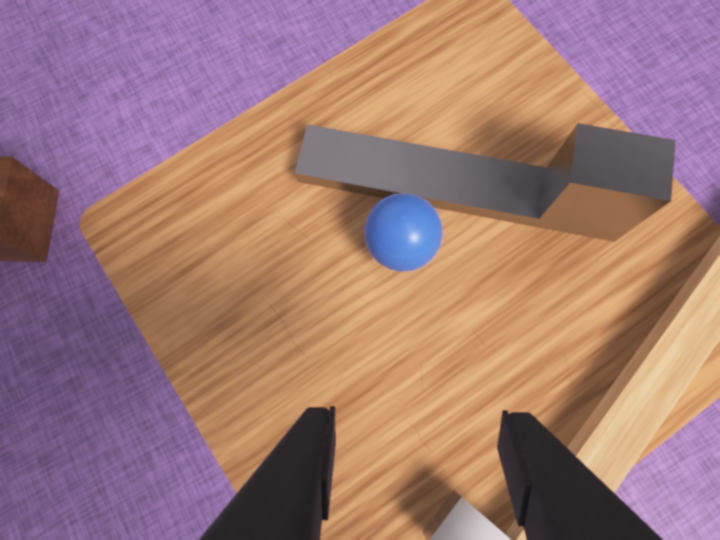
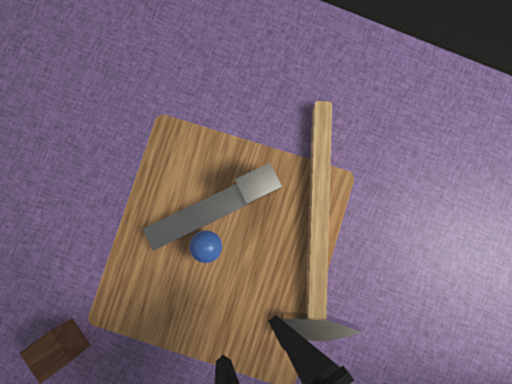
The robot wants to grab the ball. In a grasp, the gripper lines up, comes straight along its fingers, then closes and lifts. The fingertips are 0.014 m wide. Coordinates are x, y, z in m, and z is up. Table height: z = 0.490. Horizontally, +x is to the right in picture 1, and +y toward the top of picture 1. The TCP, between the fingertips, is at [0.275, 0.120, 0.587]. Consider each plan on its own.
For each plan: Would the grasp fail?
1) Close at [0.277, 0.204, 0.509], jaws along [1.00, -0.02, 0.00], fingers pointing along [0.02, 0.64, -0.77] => No
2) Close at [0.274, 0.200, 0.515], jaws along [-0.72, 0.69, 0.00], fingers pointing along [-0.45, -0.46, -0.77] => No
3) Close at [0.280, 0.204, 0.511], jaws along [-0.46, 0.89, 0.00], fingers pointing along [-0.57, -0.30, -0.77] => No
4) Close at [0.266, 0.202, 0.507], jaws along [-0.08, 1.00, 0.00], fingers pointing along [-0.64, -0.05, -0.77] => No
